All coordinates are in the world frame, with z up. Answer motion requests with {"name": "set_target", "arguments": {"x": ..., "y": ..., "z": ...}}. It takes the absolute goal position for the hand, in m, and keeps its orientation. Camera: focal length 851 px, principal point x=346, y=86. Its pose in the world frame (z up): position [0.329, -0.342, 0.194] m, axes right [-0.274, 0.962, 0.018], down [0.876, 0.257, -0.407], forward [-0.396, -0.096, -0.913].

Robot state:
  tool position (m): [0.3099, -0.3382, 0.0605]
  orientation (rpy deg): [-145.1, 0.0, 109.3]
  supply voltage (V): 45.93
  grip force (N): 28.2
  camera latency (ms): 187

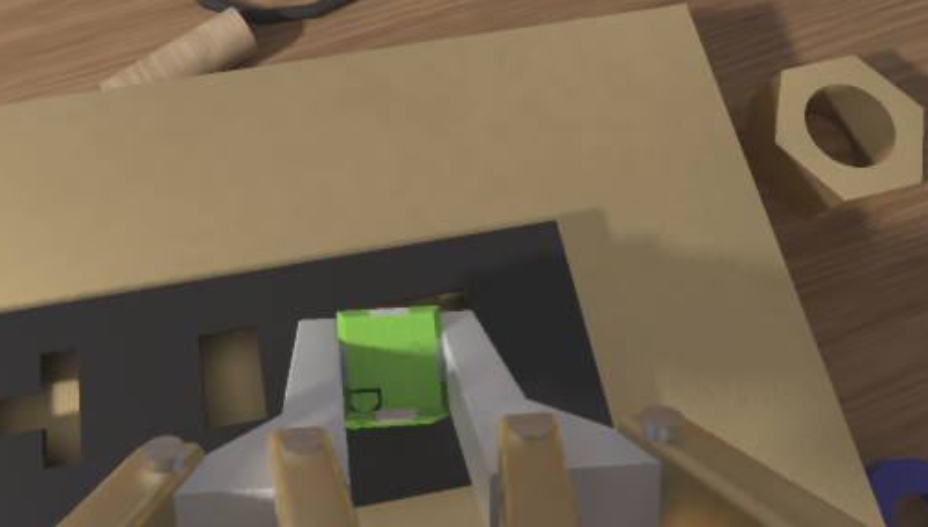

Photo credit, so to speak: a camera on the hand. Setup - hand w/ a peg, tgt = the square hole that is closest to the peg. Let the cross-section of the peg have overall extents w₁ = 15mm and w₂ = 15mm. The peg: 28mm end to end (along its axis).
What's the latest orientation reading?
[-145.1, 0.0, 109.3]

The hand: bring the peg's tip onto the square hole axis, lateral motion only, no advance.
{"name": "set_target", "arguments": {"x": 0.3010, "y": -0.3314, "z": 0.0605}}

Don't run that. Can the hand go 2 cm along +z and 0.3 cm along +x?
{"name": "set_target", "arguments": {"x": 0.3129, "y": -0.3382, "z": 0.0805}}
